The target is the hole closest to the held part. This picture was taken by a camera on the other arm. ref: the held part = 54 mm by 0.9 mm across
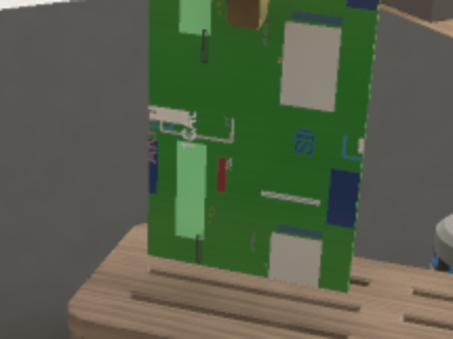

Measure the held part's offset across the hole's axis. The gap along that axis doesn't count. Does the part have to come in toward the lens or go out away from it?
in

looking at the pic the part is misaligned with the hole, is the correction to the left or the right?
to the right

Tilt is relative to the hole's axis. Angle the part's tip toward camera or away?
toward

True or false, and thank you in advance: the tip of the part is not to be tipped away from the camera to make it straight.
True

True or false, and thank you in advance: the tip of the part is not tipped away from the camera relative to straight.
False
